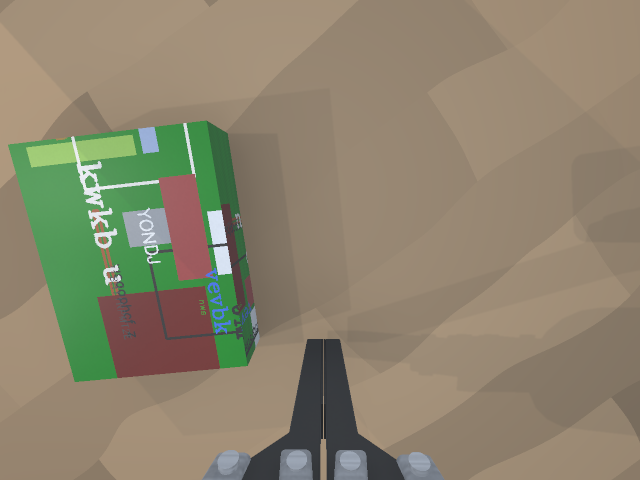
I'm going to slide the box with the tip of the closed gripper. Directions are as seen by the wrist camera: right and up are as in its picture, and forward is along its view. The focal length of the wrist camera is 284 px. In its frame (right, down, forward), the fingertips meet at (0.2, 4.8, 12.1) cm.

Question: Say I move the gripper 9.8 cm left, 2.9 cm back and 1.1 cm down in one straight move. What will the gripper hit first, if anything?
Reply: The box
